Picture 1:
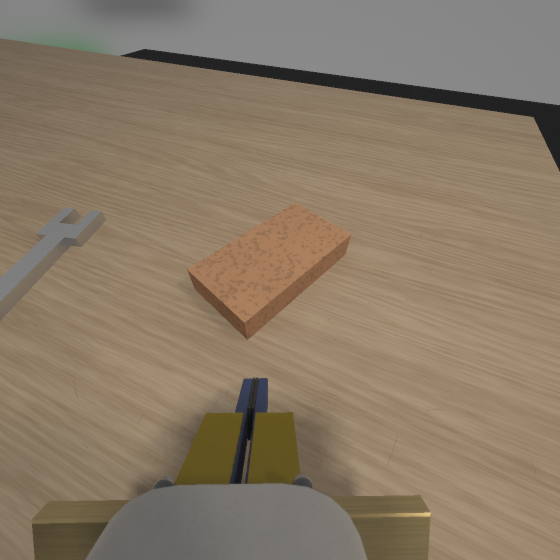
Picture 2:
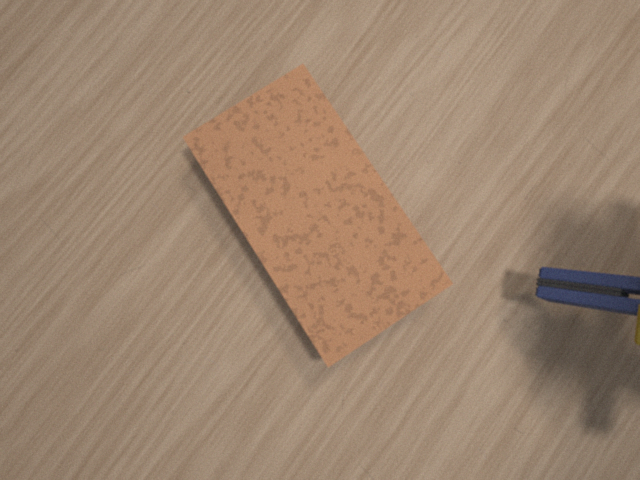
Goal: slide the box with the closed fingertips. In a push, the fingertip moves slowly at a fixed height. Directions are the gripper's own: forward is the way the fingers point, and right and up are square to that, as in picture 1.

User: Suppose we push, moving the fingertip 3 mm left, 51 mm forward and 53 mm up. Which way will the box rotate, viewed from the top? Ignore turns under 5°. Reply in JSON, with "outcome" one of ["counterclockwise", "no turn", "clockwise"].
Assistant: {"outcome": "clockwise"}

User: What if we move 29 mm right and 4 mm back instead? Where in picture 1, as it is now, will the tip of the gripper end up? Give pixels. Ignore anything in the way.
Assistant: (310, 393)

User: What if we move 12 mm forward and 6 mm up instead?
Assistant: (257, 369)
